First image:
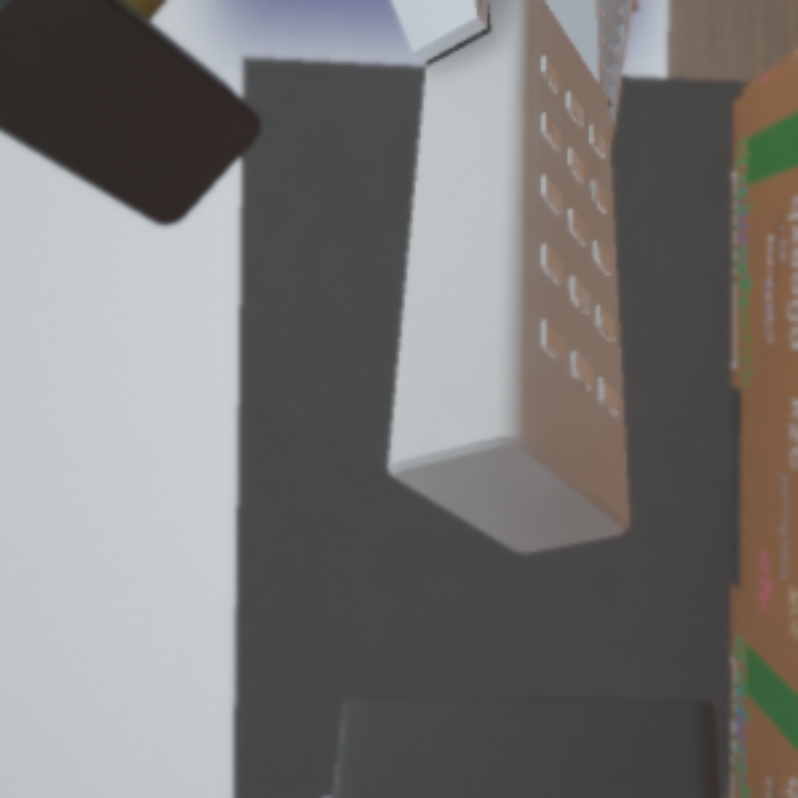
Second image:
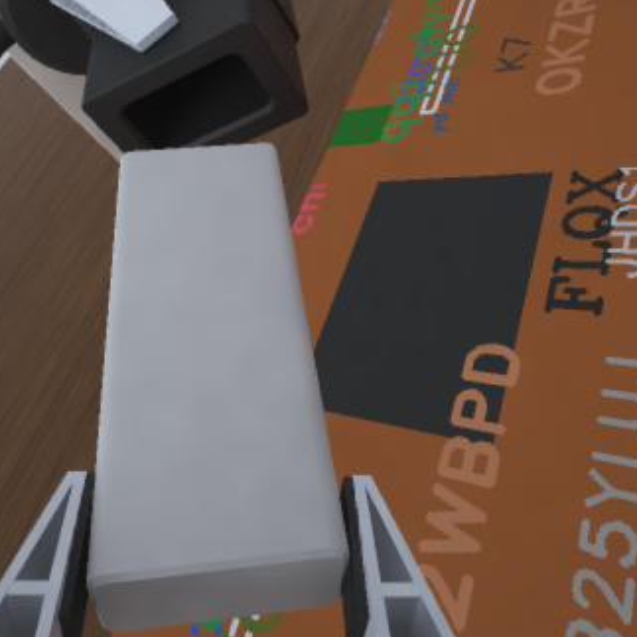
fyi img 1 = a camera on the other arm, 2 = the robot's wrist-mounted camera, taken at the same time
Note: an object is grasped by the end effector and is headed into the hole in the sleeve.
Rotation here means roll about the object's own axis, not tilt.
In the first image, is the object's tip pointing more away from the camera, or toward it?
toward
